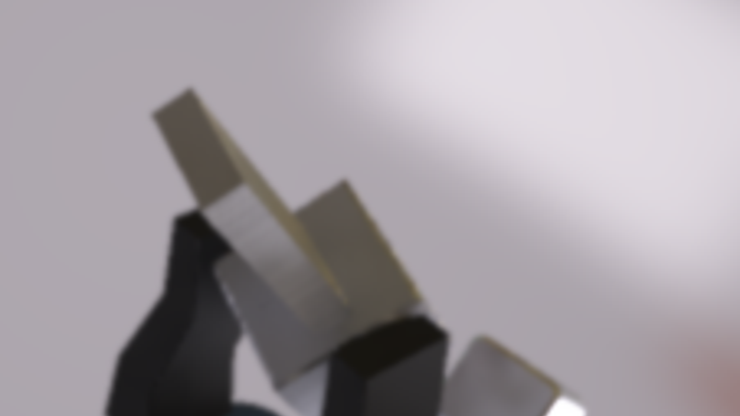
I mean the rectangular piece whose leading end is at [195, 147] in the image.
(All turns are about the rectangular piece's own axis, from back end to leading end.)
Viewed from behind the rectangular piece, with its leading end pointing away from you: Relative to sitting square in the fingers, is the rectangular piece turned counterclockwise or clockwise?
Counterclockwise
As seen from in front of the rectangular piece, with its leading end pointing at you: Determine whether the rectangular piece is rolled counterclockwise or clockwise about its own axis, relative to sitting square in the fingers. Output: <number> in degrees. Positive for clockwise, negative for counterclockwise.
18
